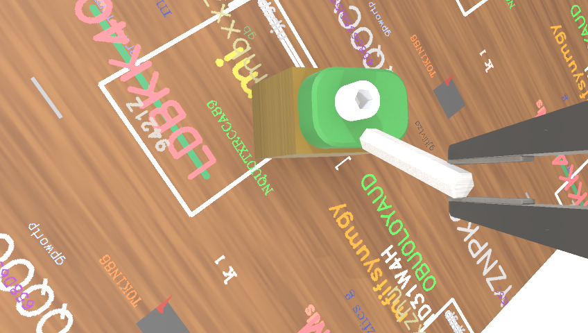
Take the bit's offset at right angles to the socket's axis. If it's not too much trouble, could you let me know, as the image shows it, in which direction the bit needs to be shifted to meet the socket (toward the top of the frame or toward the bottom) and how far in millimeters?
Toward the top of the frame, 15.0 mm
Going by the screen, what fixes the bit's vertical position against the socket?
Bring it higher
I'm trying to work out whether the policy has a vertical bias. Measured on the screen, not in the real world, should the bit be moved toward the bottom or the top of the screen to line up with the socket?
Top
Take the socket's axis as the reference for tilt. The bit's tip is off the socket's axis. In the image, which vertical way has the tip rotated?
Up
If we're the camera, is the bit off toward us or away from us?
toward us
